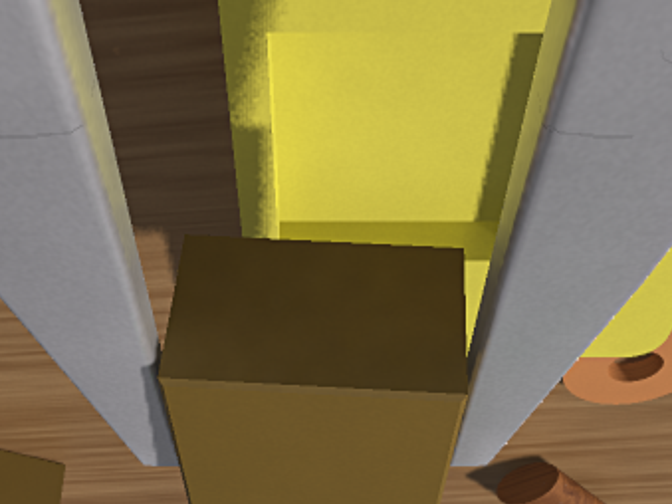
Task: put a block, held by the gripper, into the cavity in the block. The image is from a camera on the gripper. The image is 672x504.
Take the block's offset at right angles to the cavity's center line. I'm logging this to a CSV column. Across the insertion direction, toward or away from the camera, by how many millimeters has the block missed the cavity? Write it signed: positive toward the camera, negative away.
-9.4
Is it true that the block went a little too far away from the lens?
Yes
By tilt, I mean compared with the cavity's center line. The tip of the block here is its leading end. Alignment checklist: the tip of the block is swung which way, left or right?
right
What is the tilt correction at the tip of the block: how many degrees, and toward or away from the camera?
3.5° toward the camera
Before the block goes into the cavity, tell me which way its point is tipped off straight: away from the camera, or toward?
Away
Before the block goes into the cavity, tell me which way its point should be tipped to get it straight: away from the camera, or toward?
Toward
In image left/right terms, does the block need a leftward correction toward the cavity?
No
